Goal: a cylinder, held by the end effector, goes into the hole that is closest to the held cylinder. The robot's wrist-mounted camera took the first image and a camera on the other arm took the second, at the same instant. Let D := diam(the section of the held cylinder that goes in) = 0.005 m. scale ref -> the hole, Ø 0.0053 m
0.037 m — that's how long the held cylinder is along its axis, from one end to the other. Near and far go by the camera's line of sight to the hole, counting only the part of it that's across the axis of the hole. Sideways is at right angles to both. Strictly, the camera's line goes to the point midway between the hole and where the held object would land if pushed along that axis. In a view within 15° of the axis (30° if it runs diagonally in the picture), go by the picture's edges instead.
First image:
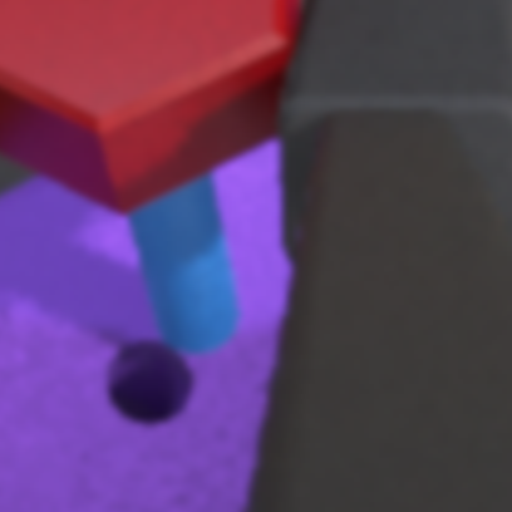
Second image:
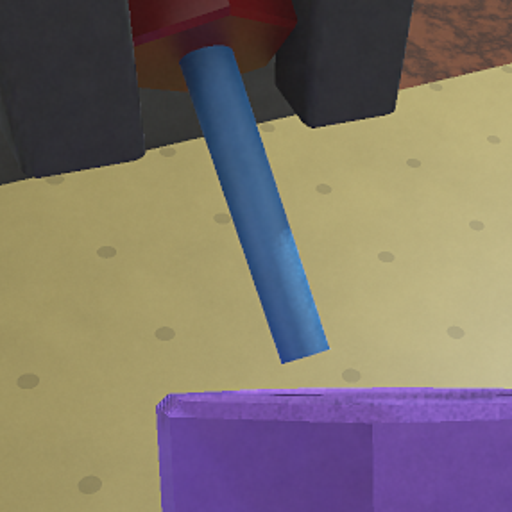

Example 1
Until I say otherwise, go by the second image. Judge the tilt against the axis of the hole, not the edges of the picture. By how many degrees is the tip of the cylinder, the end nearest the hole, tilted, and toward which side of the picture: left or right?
17° to the right
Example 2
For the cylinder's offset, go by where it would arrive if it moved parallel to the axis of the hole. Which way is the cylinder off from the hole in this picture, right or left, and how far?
Right, 0.9 mm
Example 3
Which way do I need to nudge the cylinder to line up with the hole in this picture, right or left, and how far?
Left, 0.9 mm
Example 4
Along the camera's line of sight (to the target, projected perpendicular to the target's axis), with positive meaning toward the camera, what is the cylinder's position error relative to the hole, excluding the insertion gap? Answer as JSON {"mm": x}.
{"mm": -3.6}
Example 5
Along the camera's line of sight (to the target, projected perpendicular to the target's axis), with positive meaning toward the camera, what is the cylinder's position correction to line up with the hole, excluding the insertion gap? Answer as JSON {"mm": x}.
{"mm": 3.6}
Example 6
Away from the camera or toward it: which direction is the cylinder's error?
Away from the camera.
